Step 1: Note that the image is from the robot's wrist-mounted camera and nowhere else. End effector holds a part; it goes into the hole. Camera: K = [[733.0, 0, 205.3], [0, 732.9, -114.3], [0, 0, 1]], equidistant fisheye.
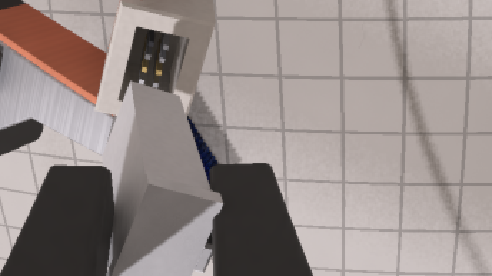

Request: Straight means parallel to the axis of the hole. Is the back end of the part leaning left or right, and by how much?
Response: Right, 6.1°

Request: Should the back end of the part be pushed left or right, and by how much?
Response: Left, 6.1°

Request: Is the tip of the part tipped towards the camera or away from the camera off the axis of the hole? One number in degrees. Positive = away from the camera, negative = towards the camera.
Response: +9.9

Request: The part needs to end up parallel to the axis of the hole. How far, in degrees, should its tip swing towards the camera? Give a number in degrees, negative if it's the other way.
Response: +9.9

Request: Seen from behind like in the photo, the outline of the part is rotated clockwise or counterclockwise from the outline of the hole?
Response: clockwise

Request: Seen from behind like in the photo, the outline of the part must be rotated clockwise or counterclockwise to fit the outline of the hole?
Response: counterclockwise

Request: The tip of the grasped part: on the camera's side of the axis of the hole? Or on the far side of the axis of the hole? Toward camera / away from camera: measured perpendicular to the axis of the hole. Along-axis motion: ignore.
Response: far side

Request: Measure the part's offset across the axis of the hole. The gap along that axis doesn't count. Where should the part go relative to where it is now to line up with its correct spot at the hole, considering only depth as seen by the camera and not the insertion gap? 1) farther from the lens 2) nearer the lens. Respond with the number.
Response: 2

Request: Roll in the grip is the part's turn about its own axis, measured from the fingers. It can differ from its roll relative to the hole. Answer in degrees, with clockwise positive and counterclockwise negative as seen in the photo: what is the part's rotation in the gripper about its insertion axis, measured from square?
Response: +21.9°

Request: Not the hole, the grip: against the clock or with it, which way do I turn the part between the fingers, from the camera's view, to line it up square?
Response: against
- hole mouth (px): (152, 70)
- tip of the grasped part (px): (140, 125)
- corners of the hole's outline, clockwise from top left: (136, 26), (189, 38), (168, 111), (117, 100)
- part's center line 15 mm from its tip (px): (149, 179)
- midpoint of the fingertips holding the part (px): (161, 189)
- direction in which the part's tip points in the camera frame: [-0.15, -0.08, 0.99]
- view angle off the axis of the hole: 28.5°
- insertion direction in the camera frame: [-0.03, -0.24, 0.97]
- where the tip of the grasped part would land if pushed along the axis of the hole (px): (143, 95)
